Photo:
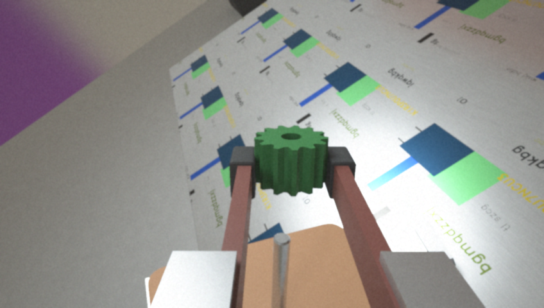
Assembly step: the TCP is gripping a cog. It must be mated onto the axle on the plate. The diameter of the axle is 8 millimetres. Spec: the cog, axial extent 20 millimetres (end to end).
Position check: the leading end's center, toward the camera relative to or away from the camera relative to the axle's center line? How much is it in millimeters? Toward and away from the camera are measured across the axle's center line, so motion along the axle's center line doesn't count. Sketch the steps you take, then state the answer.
Leading end at (290, 179), axle at (282, 237)
Gap along the axis ≈ 30.1 mm
Pushed straight on, it lands at (287, 231)
Its miss has a component of 6.8 px away from the camera
Scale that way ≈ 1.51 px/mm
Offset = 6.8 / 1.51 = 4.5 mm
=> Away, 4.5 mm
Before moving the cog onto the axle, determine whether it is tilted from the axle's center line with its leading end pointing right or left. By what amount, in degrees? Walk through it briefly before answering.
Leading end at (290, 179)
10 mm back along its center line: (290, 157)
If it were straight, that would be at (291, 159)
The difference has a component of 0.7 px left
At about 2.39 px/mm, that's 0.7 / 2.39 = 0.3 mm
Its rear end leans asin(0.3 / 10) = 2° that way, so its leading end points right
=> Right, 2°
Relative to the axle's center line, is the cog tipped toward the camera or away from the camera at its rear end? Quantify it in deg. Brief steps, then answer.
Leading end at (290, 179)
10 mm back along its center line: (290, 157)
If it were straight, that would be at (291, 159)
The difference has a component of 1.8 px away from the camera
At about 1.25 px/mm, that's 1.8 / 1.25 = 1.4 mm
Its rear end leans asin(1.4 / 10) = 8° that way, so its leading end points toward the camera
=> Away, 8°
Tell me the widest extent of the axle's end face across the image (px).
14 px
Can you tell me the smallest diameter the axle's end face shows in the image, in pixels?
10 px
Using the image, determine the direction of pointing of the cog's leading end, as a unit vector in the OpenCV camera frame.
[0.00, 0.93, 0.37]
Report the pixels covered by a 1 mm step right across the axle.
2.2
